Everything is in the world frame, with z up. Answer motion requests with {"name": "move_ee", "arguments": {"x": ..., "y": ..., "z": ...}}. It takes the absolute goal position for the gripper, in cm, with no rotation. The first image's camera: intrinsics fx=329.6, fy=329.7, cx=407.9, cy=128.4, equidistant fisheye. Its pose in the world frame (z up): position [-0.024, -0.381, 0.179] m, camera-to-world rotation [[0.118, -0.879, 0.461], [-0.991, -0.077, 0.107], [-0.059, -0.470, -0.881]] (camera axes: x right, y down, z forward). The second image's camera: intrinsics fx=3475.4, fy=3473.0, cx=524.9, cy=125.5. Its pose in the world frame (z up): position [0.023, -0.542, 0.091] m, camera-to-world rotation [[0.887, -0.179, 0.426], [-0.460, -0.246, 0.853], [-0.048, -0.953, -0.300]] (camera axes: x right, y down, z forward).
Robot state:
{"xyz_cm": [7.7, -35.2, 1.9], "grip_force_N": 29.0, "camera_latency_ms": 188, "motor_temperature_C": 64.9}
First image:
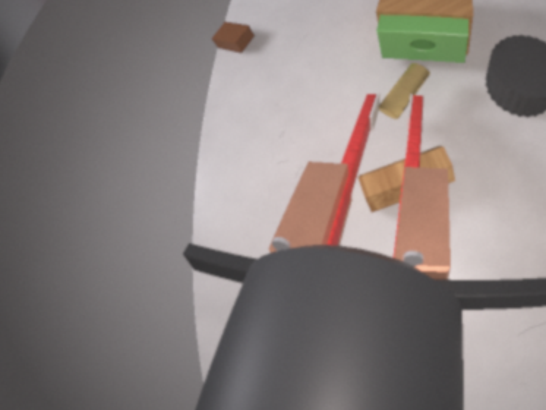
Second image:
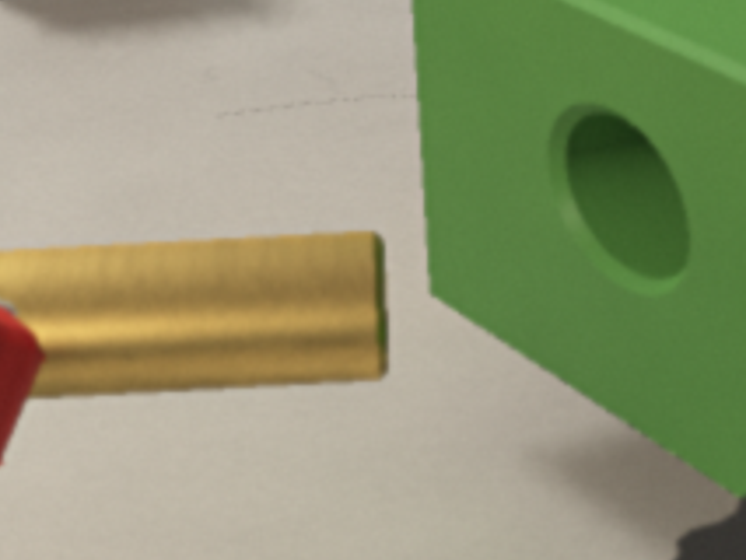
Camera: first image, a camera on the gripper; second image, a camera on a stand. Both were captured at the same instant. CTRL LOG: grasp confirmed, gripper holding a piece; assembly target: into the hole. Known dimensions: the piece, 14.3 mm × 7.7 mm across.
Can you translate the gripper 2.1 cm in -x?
{"name": "move_ee", "arguments": {"x": 5.6, "y": -35.2, "z": 1.9}}
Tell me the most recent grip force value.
29.0 N
